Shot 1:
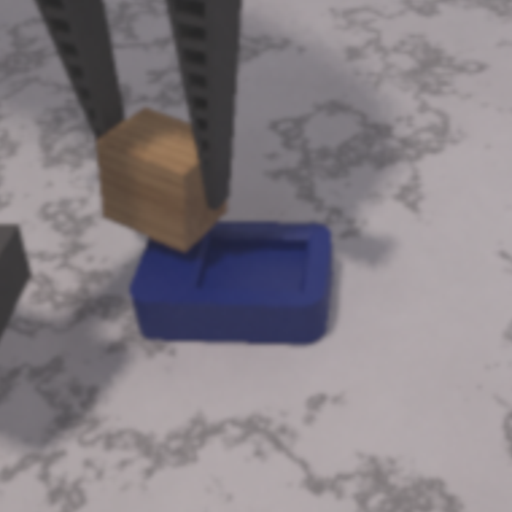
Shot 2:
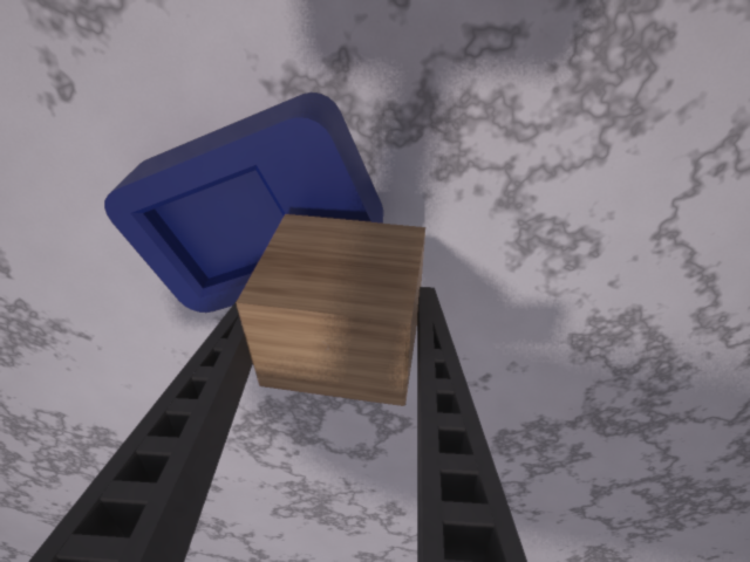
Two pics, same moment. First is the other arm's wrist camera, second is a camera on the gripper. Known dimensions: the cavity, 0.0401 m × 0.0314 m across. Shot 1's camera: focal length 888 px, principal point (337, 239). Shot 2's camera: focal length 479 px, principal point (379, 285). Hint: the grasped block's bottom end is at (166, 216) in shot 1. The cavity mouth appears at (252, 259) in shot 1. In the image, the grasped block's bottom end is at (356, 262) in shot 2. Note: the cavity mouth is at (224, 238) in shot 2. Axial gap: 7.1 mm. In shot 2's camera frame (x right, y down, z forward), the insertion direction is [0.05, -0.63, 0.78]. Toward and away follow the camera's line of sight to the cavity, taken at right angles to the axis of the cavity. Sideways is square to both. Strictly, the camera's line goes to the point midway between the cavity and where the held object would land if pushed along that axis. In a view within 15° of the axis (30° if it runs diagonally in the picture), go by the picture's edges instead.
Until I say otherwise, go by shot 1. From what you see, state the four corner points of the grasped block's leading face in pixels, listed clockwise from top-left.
(105, 219), (148, 183), (224, 213), (184, 251)

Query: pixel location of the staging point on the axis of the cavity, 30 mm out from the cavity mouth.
(245, 197)

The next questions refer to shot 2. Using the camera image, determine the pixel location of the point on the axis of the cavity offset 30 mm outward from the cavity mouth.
(190, 302)

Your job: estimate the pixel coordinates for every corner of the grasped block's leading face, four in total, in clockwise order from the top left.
(289, 215), (422, 227), (417, 304), (300, 291)

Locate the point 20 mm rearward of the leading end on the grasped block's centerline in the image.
(341, 309)

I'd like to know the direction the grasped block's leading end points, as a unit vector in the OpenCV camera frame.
[0.16, -0.66, 0.73]

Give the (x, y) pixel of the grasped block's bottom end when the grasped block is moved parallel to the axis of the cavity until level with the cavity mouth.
(358, 248)

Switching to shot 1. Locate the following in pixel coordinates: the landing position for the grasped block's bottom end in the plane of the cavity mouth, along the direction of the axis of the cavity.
(168, 230)

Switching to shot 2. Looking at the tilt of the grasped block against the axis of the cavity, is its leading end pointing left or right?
Right

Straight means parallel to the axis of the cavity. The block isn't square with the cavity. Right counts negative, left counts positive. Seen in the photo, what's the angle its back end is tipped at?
5°

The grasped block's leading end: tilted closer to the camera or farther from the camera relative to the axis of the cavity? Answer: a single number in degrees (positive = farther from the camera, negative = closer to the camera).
-5

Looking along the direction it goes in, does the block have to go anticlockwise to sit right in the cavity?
Yes

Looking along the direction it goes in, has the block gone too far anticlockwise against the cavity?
No
